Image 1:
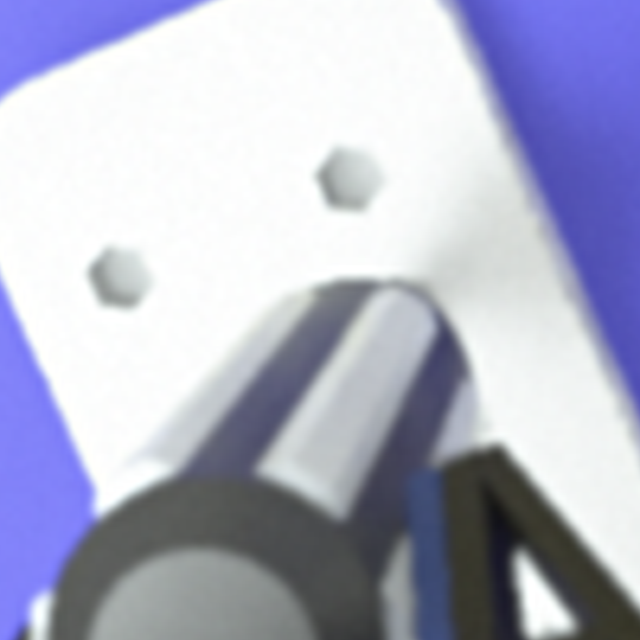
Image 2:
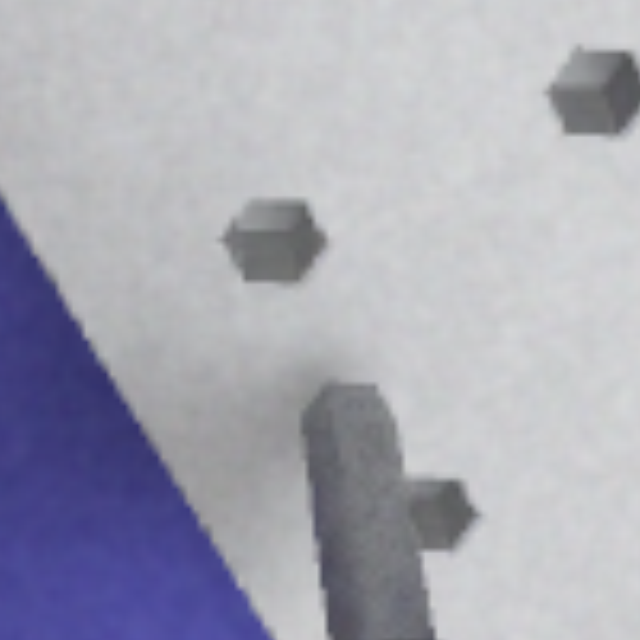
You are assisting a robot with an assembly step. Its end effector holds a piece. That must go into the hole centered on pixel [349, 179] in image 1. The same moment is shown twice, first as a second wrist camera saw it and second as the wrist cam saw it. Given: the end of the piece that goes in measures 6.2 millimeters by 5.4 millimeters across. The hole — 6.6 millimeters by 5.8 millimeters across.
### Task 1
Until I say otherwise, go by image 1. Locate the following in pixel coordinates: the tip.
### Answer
x=406, y=307
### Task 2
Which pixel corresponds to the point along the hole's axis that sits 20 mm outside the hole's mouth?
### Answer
x=321, y=209
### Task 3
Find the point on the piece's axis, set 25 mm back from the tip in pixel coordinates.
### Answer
x=376, y=359
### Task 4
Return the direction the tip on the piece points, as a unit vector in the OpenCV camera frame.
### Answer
[0.12, -0.08, 0.99]
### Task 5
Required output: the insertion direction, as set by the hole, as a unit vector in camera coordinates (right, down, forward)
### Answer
[0.12, -0.08, 0.99]
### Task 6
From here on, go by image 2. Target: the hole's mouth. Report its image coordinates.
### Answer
x=428, y=518
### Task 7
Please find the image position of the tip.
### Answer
x=347, y=416
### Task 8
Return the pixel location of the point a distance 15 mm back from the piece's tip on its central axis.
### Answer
x=367, y=543
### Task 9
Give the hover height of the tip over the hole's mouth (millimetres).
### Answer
4
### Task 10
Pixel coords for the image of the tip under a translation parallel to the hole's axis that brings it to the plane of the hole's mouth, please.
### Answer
x=343, y=386
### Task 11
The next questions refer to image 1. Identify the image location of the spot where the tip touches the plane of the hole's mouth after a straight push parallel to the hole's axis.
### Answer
x=410, y=300
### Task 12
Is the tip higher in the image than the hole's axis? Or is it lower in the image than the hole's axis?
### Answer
lower
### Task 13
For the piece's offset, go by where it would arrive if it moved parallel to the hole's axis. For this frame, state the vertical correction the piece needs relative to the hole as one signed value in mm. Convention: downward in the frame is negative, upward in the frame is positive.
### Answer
+11 mm
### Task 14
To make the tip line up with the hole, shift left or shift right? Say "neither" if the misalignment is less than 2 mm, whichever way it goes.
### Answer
left
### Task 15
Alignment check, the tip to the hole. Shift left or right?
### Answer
left
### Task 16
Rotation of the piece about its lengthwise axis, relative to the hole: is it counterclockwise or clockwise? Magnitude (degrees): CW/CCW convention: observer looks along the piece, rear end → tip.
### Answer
1° clockwise
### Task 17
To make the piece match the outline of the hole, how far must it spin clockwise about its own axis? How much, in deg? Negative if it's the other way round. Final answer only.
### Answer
-1
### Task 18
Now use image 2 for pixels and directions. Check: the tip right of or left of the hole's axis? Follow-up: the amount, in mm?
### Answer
4 mm left
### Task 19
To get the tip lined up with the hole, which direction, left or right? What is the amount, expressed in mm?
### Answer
4 mm right
